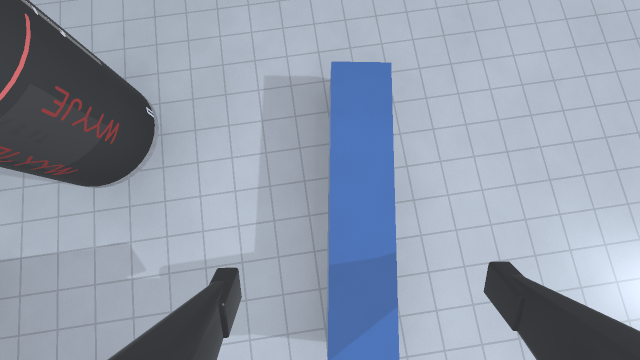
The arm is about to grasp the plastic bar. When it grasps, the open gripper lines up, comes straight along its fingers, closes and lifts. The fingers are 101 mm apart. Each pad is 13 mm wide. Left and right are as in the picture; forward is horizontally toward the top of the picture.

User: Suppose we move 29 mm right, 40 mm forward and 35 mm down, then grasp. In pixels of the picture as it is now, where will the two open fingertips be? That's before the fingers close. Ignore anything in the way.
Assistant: (313, 197) and (499, 193)

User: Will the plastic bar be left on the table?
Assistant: No.

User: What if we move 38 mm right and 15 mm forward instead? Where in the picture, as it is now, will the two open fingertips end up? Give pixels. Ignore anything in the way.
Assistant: (332, 244) and (572, 239)

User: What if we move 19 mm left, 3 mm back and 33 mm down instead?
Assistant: (219, 281) and (417, 276)

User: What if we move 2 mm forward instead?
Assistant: (240, 278) and (484, 272)

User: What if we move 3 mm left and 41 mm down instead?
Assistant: (253, 273) and (440, 269)

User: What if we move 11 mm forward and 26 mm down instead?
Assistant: (254, 252) and (456, 248)

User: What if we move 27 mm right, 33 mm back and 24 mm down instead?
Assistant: (308, 351) and (525, 345)

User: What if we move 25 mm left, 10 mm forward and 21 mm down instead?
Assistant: (201, 256) and (410, 252)
